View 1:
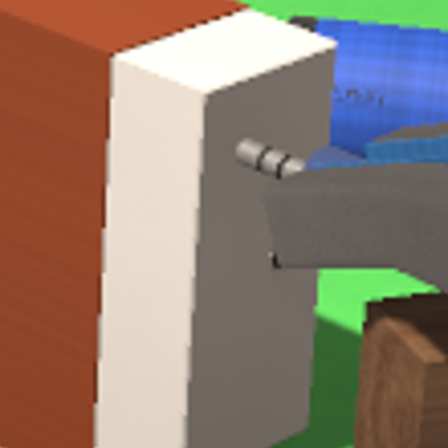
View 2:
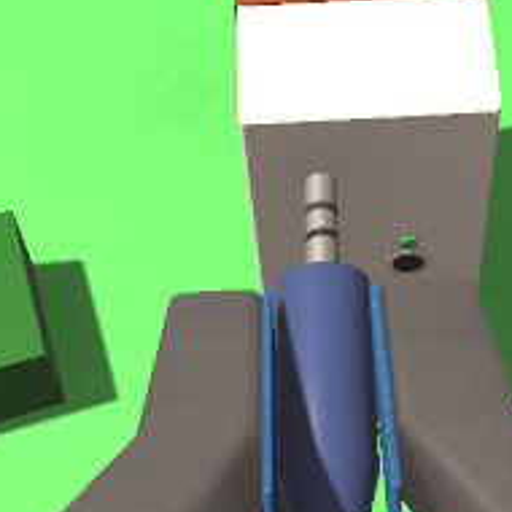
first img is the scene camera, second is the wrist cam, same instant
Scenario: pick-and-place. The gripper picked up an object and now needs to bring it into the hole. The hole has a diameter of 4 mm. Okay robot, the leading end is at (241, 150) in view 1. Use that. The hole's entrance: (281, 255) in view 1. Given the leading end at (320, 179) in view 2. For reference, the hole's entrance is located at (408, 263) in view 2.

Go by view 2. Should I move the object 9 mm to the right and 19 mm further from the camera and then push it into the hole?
Yes. It's already straight, so go ahead.
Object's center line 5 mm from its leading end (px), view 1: (269, 161)
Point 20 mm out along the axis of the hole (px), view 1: (394, 303)
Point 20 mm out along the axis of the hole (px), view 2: (421, 412)
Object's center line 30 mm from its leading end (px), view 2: (327, 425)
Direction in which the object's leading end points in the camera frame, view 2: [0.01, -0.83, 0.55]
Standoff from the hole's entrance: 0 mm
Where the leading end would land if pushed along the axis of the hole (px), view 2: (320, 177)
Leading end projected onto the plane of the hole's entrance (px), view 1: (240, 149)
